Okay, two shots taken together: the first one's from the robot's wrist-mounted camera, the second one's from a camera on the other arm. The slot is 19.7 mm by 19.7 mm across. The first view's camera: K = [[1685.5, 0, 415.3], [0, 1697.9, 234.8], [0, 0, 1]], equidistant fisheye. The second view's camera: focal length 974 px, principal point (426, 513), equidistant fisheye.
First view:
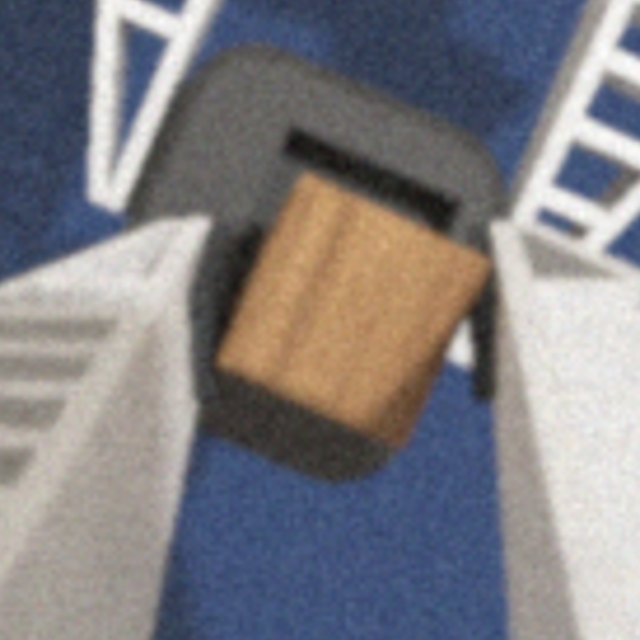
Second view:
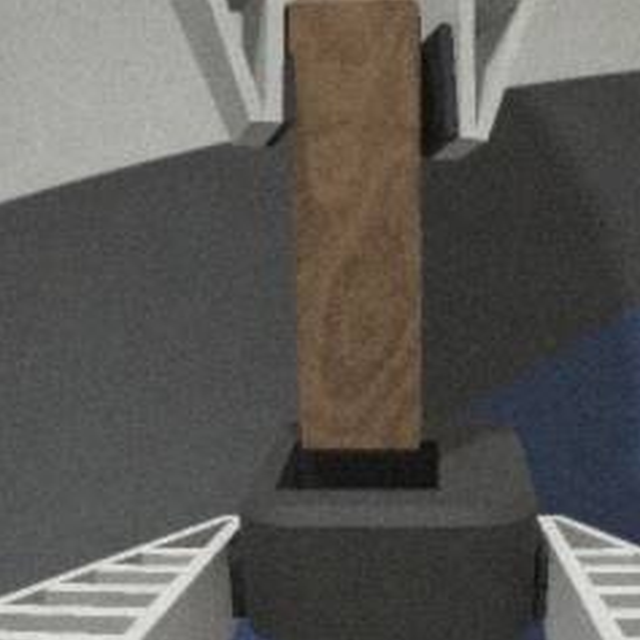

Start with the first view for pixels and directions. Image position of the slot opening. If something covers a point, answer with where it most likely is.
(339, 250)
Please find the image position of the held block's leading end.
(319, 294)
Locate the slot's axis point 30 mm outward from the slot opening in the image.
(355, 256)
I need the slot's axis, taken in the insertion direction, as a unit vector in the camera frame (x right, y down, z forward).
[-0.09, -0.01, 1.00]
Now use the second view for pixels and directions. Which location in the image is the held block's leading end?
(365, 435)
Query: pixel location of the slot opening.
(361, 463)
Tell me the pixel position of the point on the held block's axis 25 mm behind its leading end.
(361, 246)
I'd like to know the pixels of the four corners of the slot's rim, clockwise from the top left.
(295, 440), (437, 440), (439, 490), (274, 490)
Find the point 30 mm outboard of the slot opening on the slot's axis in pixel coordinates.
(357, 227)
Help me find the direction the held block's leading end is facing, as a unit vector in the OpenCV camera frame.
[0.00, 0.92, 0.39]
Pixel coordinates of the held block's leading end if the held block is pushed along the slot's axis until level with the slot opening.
(365, 451)
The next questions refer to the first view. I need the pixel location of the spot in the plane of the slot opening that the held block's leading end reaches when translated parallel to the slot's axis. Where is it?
(318, 293)
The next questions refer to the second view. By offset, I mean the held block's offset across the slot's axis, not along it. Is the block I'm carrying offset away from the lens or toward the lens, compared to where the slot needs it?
It's offset away from the lens.
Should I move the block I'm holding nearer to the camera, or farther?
I should move it nearer.
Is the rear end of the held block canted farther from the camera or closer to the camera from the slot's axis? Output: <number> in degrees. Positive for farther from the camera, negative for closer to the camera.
-1.4
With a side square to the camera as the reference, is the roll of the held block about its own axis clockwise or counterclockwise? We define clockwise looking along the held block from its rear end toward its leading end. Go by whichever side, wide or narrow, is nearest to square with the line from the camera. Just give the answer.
Clockwise
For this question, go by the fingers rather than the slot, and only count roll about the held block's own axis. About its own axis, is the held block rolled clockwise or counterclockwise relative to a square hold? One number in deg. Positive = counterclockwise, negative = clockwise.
-24.6
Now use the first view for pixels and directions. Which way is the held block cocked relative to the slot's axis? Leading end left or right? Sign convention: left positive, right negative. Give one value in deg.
0.6
